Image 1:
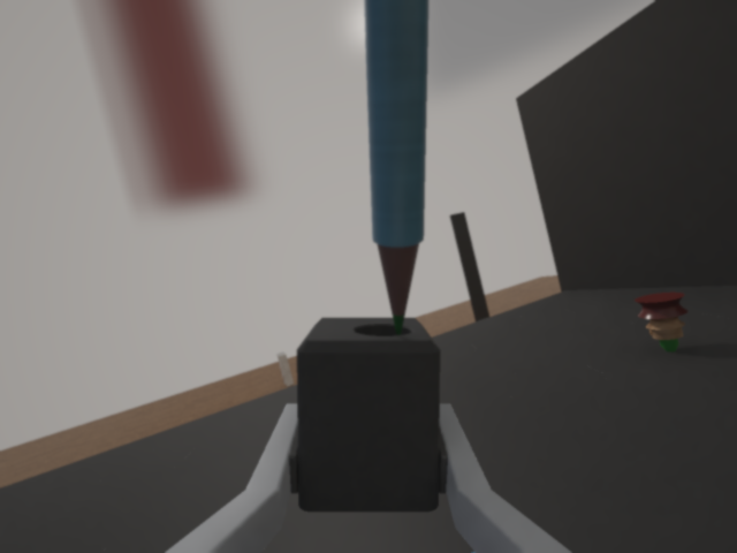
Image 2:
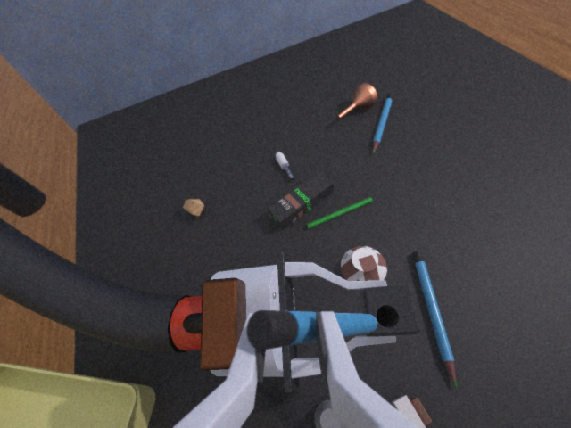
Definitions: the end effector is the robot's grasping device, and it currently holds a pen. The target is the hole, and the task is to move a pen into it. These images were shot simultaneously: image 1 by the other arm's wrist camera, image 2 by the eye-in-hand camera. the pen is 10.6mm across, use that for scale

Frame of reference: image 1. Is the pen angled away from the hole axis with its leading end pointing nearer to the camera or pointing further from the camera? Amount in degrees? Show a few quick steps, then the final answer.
If it were straight, the pen would be seen about 78° from end-on
It's seen about 58° from end-on
Its tail end leans 78 - 58 = 20° nearer to the camera, so its leading end points further from the camera
=> Further, 20 deg

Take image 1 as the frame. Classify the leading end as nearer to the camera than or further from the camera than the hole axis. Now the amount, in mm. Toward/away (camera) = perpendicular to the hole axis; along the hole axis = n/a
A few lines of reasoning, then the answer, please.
Leading end at (398, 333), hole at (383, 329)
Gap along the axis ≈ 0.5 mm
Pushed straight in, it lands at (398, 335)
Its miss has a component of 6.1 px nearer to the camera
Scale that way ≈ 0.89 px/mm
Offset = 6.1 / 0.89 = 6.9 mm
=> Nearer, 6.9 mm

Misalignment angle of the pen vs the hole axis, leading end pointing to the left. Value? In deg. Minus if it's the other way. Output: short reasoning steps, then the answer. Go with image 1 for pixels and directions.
Leading end at (398, 333)
50 mm back along its center line: (396, 92)
If it were straight, that would be at (399, 110)
The difference has a component of 4.6 px to the left
At about 5.04 px/mm, that's 4.6 / 5.04 = 0.9 mm
Its tail end leans asin(0.9 / 50) = 1° that way, so its leading end points to the right
=> -1
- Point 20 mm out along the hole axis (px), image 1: (383, 248)
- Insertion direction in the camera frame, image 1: [0.00, 1.00, 0.07]
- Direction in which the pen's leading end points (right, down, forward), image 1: [0.04, 0.92, 0.40]
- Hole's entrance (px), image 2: (387, 316)
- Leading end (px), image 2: (377, 322)
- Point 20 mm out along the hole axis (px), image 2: (392, 317)
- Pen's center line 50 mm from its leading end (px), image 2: (355, 323)
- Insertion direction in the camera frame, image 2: [0.16, 0.31, 0.94]
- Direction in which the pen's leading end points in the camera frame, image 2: [0.49, 0.29, 0.82]
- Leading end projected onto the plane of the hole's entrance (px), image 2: (377, 322)

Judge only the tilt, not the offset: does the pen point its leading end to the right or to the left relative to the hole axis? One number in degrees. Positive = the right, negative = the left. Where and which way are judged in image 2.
20
